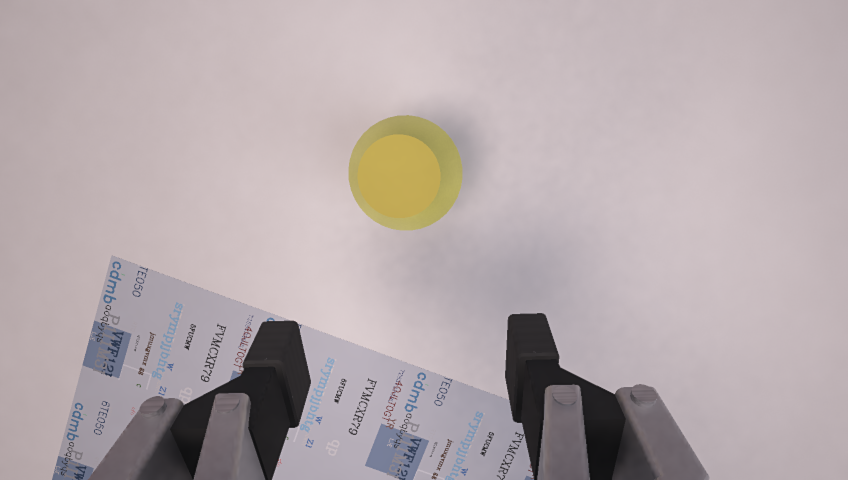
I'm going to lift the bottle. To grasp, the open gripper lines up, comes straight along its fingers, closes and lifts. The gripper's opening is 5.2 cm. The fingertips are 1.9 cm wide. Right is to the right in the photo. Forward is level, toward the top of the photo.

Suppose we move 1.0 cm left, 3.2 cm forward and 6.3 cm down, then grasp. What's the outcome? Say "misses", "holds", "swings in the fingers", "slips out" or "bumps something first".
holds
